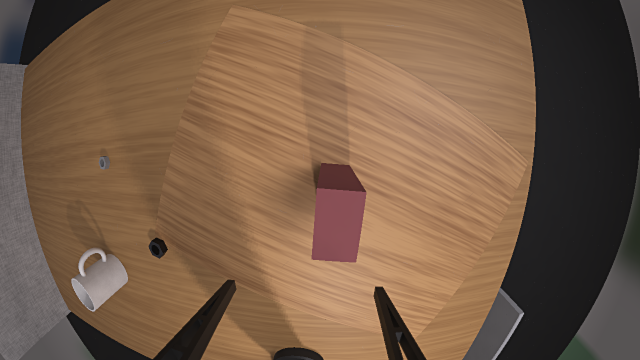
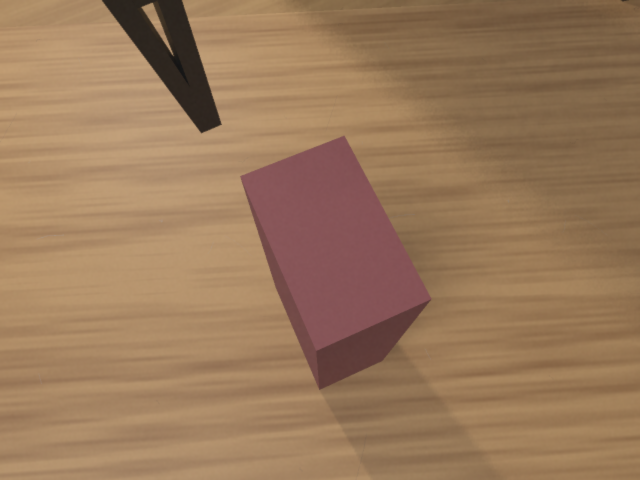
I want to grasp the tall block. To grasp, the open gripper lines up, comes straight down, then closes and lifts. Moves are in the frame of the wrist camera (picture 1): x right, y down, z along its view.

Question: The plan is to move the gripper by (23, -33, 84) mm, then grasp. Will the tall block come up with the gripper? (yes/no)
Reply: yes

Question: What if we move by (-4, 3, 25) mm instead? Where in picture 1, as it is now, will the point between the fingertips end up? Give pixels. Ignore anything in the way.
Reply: (299, 275)

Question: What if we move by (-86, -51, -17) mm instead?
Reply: (126, 185)

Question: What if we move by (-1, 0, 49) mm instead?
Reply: (306, 258)

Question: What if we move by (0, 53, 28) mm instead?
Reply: (307, 339)

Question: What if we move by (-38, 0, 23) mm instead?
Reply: (242, 270)

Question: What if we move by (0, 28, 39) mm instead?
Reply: (307, 301)

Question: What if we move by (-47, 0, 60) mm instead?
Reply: (246, 251)

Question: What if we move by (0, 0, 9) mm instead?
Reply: (304, 283)
